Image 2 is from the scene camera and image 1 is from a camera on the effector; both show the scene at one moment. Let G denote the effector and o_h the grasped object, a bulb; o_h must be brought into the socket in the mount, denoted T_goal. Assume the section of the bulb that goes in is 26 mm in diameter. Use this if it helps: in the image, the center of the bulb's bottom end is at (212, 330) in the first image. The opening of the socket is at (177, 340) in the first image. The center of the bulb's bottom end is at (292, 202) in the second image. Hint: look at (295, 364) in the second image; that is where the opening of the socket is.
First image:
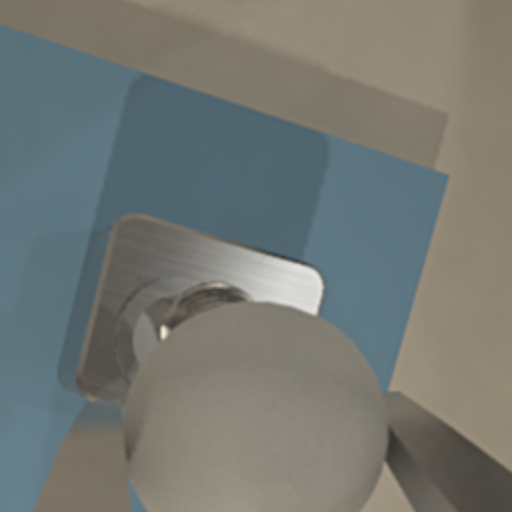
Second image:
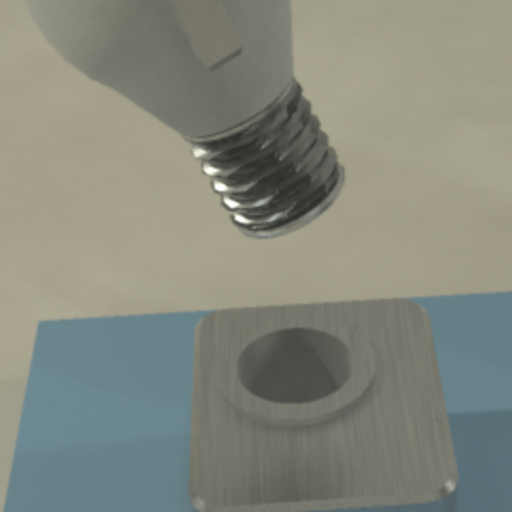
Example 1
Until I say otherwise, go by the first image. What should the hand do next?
Swing the bulb's tail end 21° up in the image and 10° away from the camera, pivoting on its leading end. Shift the bulb 2.7 mm down in the image and 2.7 mm away from the camera. Then slide it straight in.
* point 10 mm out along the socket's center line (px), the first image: (186, 340)
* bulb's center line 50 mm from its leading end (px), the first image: (245, 418)
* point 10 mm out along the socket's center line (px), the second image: (292, 330)
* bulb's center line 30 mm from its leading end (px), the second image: (224, 79)
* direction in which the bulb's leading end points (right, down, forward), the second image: [0.41, 0.70, 0.59]
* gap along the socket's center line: 41.3 mm
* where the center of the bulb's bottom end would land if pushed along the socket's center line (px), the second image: (302, 354)
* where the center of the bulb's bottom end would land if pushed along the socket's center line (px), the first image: (168, 331)
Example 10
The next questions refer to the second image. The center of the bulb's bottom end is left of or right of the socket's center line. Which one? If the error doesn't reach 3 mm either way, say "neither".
neither
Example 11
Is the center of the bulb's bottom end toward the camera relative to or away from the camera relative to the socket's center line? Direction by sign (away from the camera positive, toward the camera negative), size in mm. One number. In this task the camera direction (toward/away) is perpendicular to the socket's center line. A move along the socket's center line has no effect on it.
3.3
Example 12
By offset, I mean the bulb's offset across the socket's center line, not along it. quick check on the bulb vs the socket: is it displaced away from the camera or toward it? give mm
away from the camera, 3.3 mm
